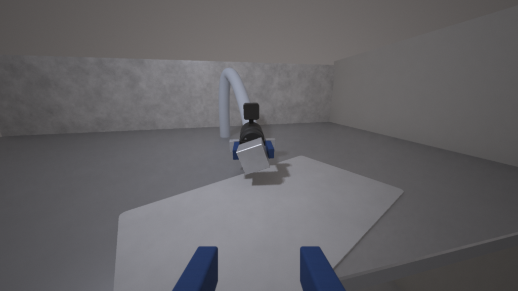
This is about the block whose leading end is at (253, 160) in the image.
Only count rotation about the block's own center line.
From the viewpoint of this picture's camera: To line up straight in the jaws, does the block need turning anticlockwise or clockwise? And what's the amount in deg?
19 deg clockwise
